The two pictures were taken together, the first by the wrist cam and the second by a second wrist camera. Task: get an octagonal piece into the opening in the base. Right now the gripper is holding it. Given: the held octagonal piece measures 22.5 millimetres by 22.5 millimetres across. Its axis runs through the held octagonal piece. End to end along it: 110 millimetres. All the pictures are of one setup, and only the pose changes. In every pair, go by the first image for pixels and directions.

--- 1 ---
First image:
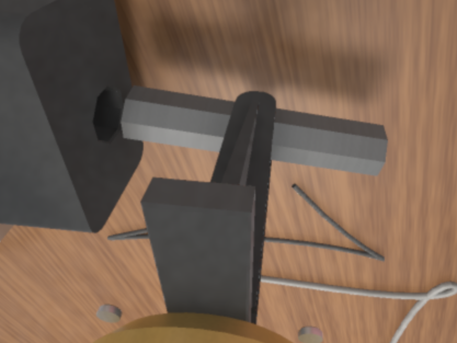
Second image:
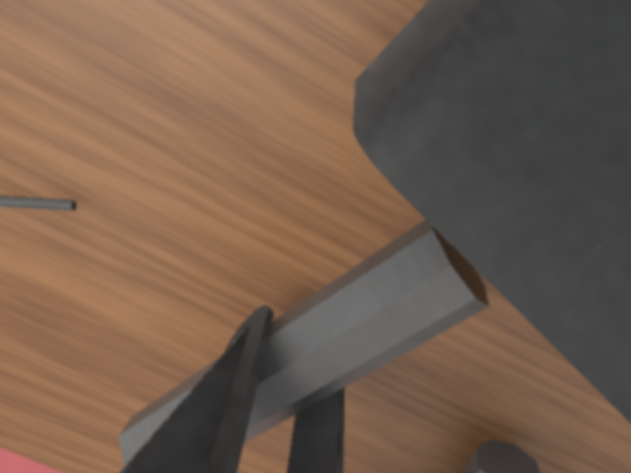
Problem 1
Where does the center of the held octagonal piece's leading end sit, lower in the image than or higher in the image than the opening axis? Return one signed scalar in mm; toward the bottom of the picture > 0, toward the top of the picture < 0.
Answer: -1.9
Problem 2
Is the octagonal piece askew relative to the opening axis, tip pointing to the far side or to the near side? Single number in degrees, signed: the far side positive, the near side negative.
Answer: -6
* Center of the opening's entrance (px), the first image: (109, 114)
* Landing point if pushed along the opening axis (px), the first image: (112, 110)

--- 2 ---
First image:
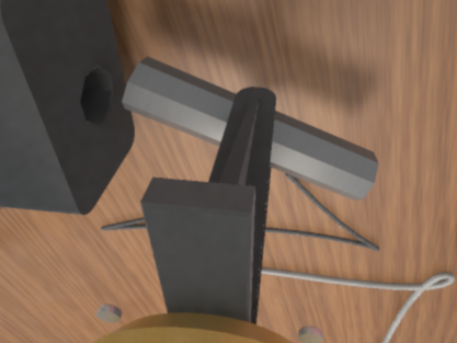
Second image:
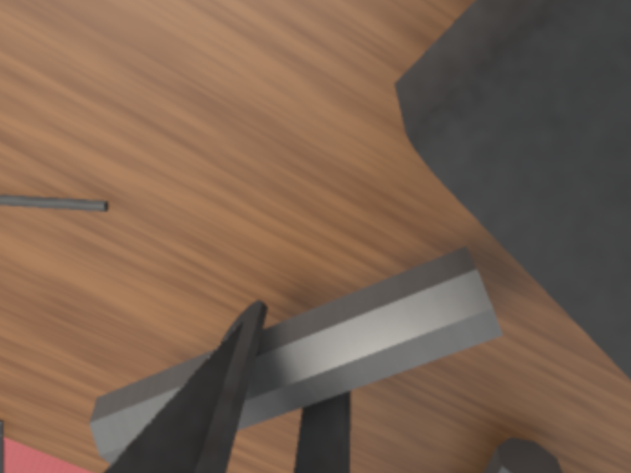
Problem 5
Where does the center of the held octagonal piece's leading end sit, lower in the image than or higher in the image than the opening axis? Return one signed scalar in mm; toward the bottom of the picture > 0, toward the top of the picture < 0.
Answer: -7.0
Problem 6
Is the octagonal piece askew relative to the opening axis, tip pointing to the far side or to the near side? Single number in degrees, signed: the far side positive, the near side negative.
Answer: -9
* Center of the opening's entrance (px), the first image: (98, 95)
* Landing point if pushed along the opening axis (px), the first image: (100, 79)

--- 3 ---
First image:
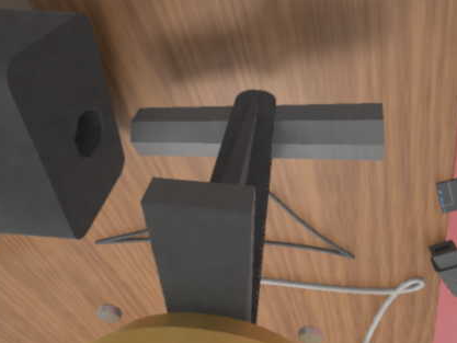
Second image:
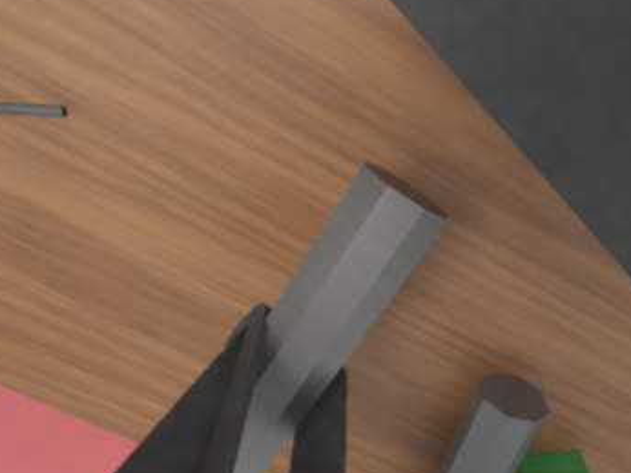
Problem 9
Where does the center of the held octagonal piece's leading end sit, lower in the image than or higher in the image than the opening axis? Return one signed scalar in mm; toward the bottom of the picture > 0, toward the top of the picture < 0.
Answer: -2.6
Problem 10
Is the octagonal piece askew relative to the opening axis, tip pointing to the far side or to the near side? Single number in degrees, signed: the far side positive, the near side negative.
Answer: 15
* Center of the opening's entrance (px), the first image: (90, 132)
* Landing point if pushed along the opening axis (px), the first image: (95, 127)

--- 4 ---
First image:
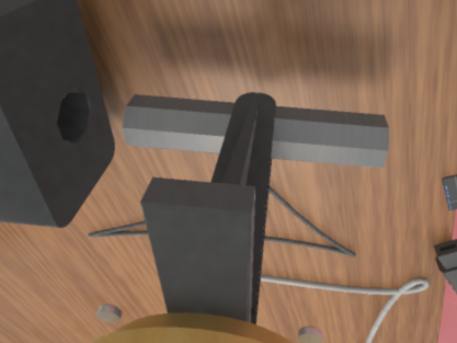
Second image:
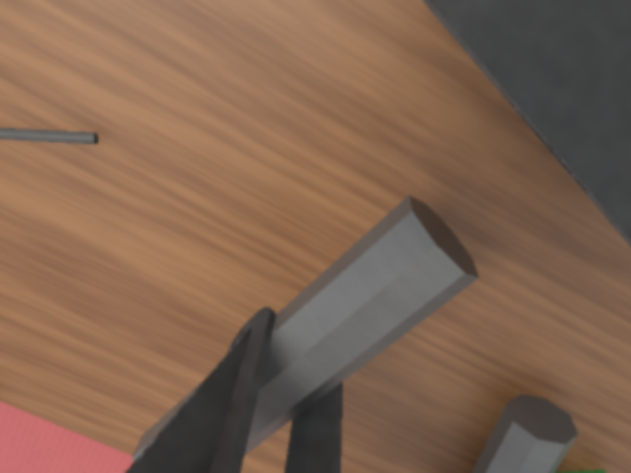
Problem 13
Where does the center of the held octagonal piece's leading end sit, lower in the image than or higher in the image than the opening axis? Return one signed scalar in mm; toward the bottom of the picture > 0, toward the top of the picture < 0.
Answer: 0.0
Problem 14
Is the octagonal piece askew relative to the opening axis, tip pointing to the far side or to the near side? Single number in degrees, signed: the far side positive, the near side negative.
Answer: 0
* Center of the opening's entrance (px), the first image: (76, 115)
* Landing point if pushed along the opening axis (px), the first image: (76, 115)
